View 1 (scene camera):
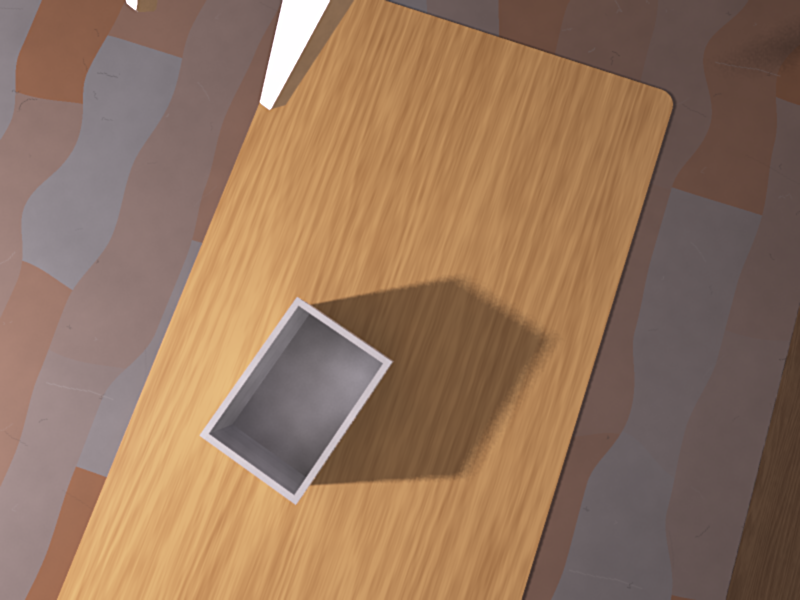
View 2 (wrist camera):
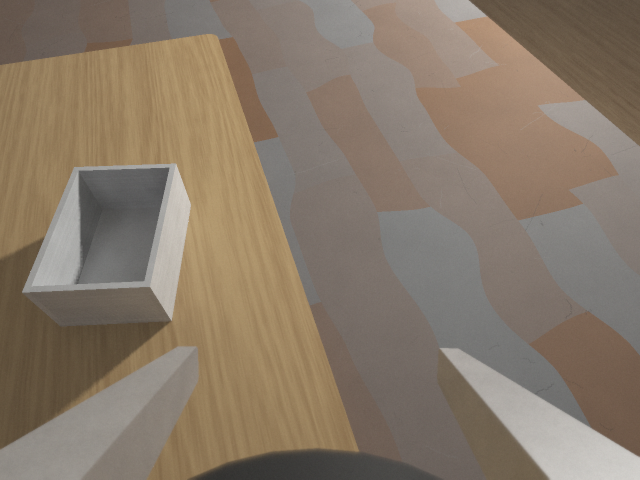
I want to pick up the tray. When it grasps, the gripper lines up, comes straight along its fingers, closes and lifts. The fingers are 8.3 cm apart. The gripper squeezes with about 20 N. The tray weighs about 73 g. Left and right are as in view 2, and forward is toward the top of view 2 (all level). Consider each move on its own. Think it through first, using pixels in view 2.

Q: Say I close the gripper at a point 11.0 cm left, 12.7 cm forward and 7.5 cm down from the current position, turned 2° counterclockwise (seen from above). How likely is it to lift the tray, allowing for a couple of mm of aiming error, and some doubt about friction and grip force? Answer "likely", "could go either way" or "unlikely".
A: Open fingertips: [92, 219] and [217, 216]
Their height above the table: 4.2 cm
Way in: clear.
The fingers overlap it by 1.0 cm from their tips.
Width at the pads: 0.3 cm
Once gripped, the pads press on it head-on.
Weight: about 73 g
Center of mass: [123, 245]
The pads can hold that.
Answer: likely

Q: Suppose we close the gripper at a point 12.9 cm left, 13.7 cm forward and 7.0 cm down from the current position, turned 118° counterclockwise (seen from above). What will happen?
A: Open fingertips: [114, 162] and [140, 245]
Their height above the table: 4.8 cm
Way in: a finger hits the tray at [154, 251].
Answer: A finger hits the tray on the way in.

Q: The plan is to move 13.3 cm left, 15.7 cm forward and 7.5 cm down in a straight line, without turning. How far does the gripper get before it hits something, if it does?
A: Path of the gripper's tip: [318, 363] to [130, 184]
Height above the table: 11.8 cm to 4.3 cm
After 20.4 cm, a finger hits the tray at [66, 199].
Answer: About 20.4 cm
